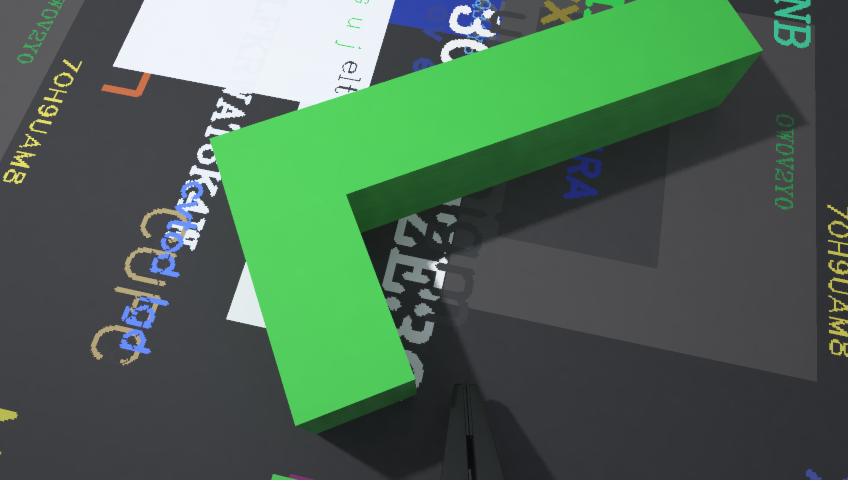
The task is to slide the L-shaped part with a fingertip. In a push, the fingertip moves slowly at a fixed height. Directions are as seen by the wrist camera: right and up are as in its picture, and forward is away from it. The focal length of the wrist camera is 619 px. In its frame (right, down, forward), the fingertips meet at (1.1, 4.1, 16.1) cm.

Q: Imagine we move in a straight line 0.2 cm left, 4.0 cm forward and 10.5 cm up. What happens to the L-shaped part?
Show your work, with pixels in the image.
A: The push goes from (464, 397) to (450, 42).
In the image, it goes mostly up.
The center of mass is at (453, 164). Projected to the push's height, it's at (452, 178).
The push's line passes through the center of mass.
Pushing up, through the center of mass, slides it with almost no turn.
Answer: It slides along with almost no turn.

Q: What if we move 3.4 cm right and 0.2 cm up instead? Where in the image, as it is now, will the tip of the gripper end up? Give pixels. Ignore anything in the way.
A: (596, 391)
